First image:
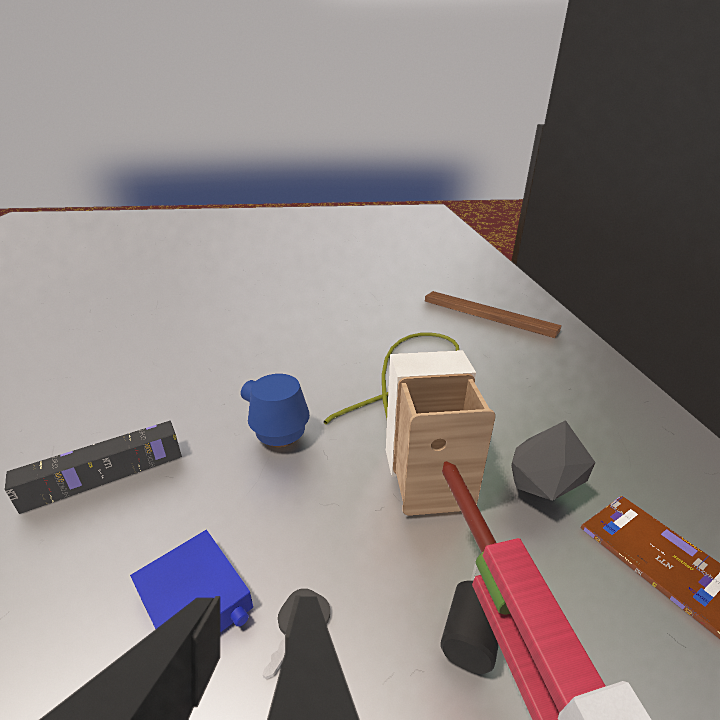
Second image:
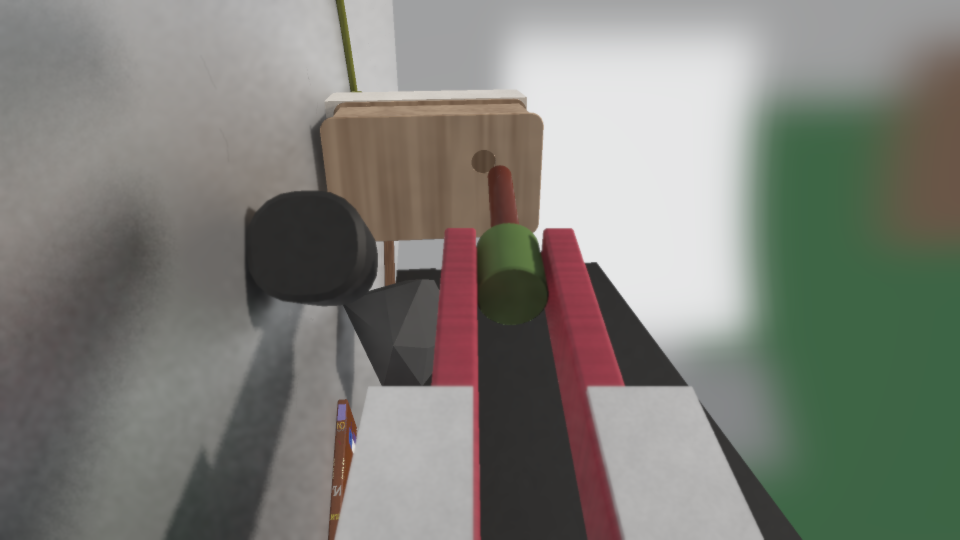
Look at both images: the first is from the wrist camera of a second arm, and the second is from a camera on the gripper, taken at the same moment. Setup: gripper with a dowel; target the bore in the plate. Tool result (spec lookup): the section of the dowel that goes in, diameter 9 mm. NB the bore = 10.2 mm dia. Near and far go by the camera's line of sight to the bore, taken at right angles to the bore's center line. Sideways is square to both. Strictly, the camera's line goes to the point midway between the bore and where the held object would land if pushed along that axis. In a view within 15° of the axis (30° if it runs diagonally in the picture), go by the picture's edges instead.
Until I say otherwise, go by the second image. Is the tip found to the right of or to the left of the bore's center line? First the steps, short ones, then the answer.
Tip at (498, 170), bore at (483, 162)
Gap along the axis ≈ 19.0 mm
Pushed straight in, it lands at (492, 158)
Its miss has a component of 9.4 px to the right
Scale that way ≈ 2.43 px/mm
Offset = 9.4 / 2.43 = 3.9 mm
Answer: right

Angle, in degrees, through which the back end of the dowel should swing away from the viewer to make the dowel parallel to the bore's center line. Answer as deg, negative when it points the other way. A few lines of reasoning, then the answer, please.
Tip at (498, 170)
50 mm back along its center line: (505, 235)
If it were straight, that would be at (522, 214)
The difference has a component of 12.3 px away from the viewer
At about 3.05 px/mm, that's 12.3 / 3.05 = 4.0 mm
Its back end leans asin(4.0 / 50) = 5° that way, so its tip points toward the viewer
Answer: -5

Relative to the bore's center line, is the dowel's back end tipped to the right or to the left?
left
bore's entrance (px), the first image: (438, 444)
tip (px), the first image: (445, 462)
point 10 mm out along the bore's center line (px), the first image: (442, 456)
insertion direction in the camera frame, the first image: [-0.11, -0.52, 0.85]
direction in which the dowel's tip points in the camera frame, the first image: [-0.24, -0.59, 0.77]
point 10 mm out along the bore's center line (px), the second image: (486, 168)
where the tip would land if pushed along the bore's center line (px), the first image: (437, 440)
